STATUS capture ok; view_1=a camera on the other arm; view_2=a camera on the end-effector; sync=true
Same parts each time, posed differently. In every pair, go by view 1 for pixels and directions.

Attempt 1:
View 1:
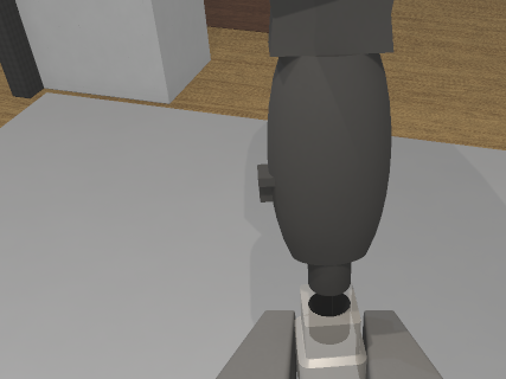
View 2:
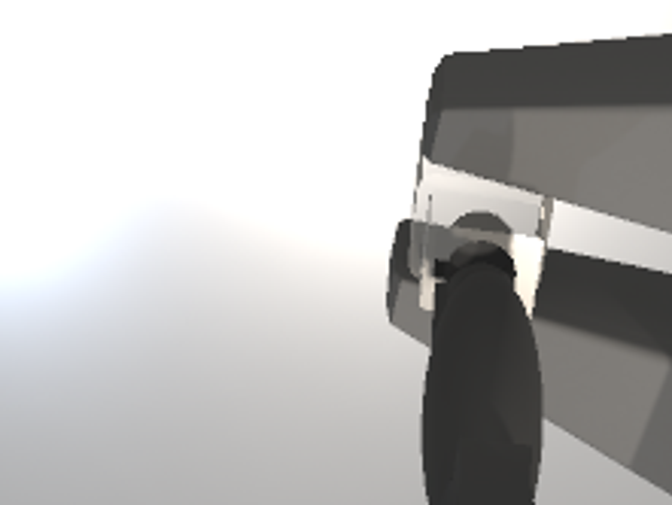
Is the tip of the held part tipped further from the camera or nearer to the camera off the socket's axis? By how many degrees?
0°

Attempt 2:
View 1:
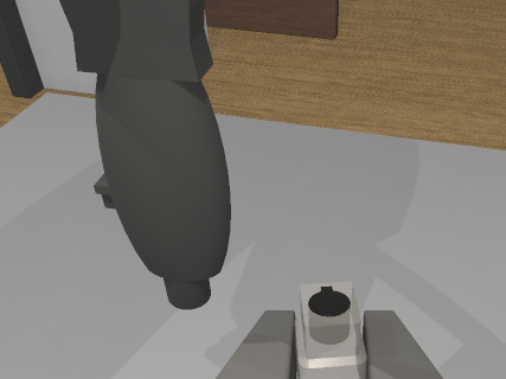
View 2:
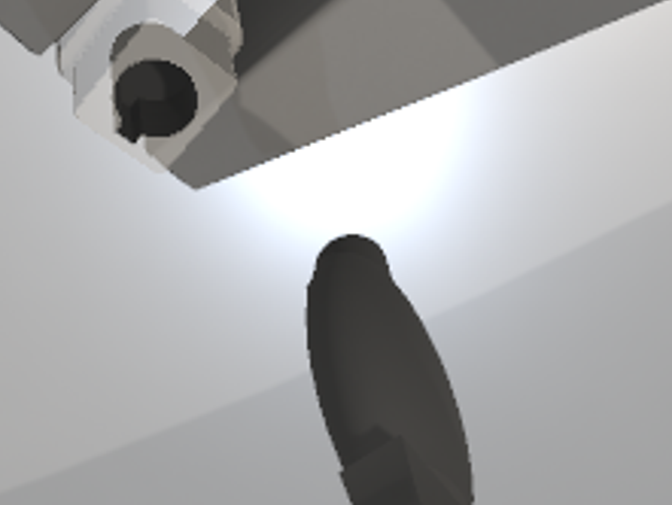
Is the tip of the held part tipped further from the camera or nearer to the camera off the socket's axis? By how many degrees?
3° further

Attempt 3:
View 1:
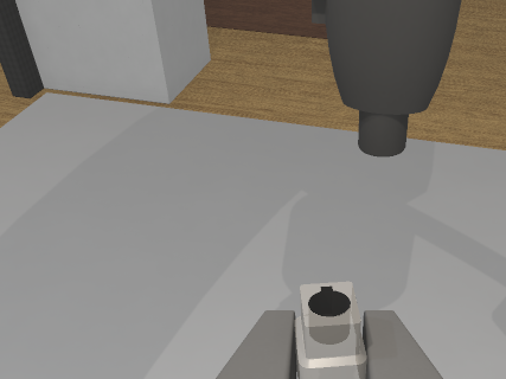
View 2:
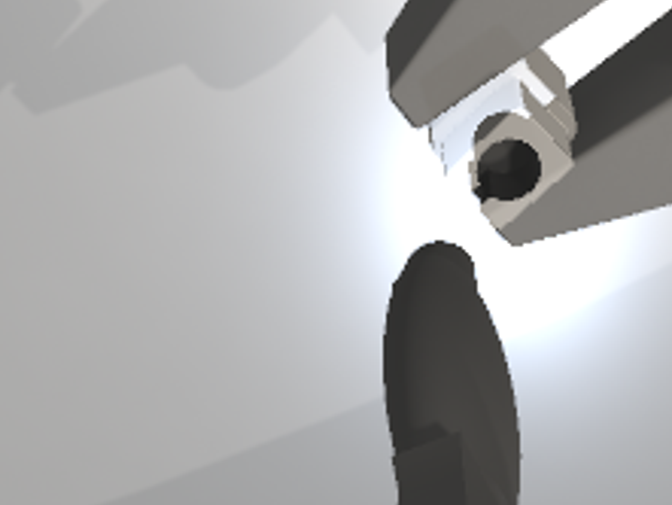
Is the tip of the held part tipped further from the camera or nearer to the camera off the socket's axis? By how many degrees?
0°
